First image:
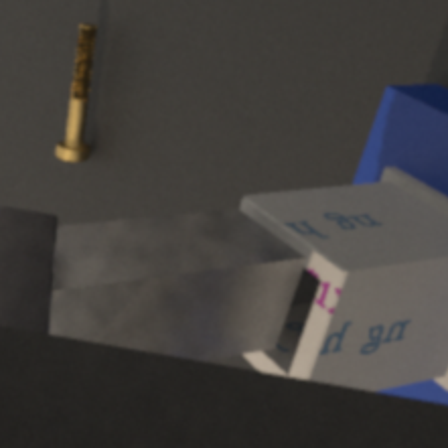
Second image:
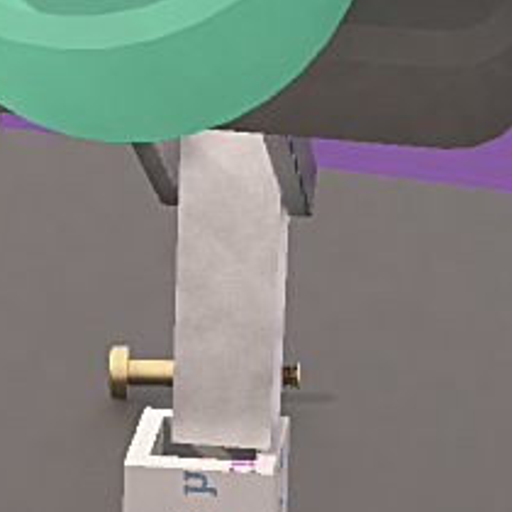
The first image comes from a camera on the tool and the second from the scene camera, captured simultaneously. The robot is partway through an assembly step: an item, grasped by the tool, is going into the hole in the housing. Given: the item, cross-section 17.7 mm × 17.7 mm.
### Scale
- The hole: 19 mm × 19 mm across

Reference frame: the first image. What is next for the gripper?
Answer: Move the item 4.0 mm toward the bottom of the picture. Then guide it straight in.

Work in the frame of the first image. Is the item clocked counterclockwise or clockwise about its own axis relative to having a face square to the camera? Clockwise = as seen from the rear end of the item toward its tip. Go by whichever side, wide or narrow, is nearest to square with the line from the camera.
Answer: clockwise
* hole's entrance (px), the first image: (268, 299)
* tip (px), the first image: (256, 277)
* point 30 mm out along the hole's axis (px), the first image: (119, 322)
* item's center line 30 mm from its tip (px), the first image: (109, 297)
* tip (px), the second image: (226, 426)
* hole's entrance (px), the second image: (207, 438)
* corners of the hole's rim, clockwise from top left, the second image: (163, 416), (265, 422), (254, 462), (148, 455)
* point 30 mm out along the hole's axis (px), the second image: (210, 282)
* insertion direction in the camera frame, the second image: [0.00, 0.93, 0.37]
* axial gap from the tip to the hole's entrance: 1.5 mm
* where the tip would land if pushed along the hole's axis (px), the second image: (226, 434)
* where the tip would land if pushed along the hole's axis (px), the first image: (263, 276)

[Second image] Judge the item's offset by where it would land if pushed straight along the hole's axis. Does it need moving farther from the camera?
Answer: No.

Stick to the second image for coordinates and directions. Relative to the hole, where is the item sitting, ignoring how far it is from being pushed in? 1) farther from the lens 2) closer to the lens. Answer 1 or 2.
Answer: 1

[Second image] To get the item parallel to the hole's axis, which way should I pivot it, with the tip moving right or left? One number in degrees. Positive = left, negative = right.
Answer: -1
